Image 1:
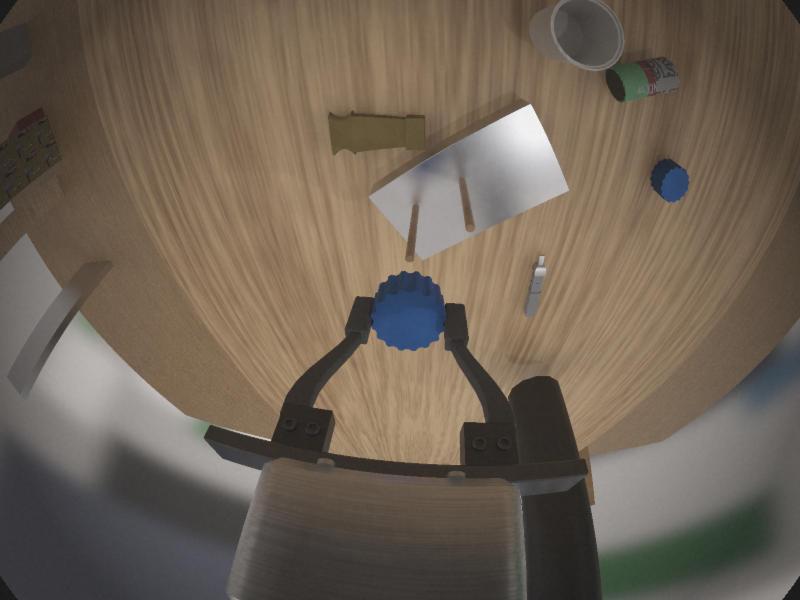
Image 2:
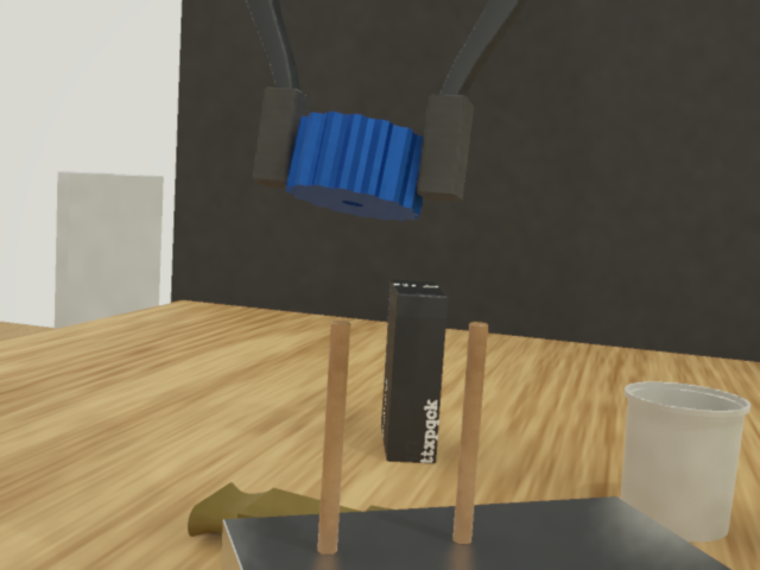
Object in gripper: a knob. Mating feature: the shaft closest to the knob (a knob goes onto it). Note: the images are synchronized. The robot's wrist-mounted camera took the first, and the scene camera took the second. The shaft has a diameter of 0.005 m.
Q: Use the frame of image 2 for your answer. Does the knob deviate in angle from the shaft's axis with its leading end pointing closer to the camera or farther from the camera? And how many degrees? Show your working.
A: If it were straight, the knob would be seen about 89° from end-on
It's seen about 100° from end-on
Its back end leans 100 - 89 = 11° farther from the camera, so its leading end points closer to the camera
=> Closer, 11°
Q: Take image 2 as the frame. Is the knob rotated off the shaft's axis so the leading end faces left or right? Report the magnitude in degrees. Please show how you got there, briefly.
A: Leading end at (352,203)
10 mm back along its center line: (360,164)
If it were straight, that would be at (355,162)
The difference has a component of 5.8 px right
At about 4.12 px/mm, that's 5.8 / 4.12 = 1.4 mm
Its back end leans asin(1.4 / 10) = 8° that way, so its leading end points left
=> Left, 8°
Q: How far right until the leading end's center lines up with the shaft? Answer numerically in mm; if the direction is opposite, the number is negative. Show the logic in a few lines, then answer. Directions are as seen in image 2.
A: Leading end at (352,203), shaft at (340,321)
Gap along the axis ≈ 29.7 mm
Pushed straight on, it lands at (345,324)
Its miss has a component of 4.7 px right
Scale that way ≈ 4.03 px/mm
Offset = 4.7 / 4.03 = 1.2 mm
=> -1.2
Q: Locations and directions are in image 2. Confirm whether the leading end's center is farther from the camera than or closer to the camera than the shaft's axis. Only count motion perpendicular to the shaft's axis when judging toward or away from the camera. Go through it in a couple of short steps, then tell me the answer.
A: Image 2: leading end at (352,203), shaft at (340,321)
Image 1: leading end at (408,301), shaft at (409,259)
Let g be the gap along the axis, d the offset away from image 2's camera, and s the offset to the right in image 2
s ≈ 1.2 mm
In image 2 it looks 28.8 mm out along the axis: 0.99 g + 0.16 d = 28.8
In image 1 it looks 20.1 mm out along the axis: 0.62 g - 0.71 d - 0.33 s = 20.1
Solving: g = 29.6 mm, d = -3.0 mm
=> Closer
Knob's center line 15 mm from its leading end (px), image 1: (408,319)
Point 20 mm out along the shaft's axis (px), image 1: (406,283)
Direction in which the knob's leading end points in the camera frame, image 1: [0.04, -0.53, 0.84]
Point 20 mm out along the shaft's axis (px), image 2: (345,242)
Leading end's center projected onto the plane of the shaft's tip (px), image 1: (413,262)
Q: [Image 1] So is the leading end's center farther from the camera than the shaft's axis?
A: Yes
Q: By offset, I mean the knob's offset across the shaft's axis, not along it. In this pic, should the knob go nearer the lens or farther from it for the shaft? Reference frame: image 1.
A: Nearer
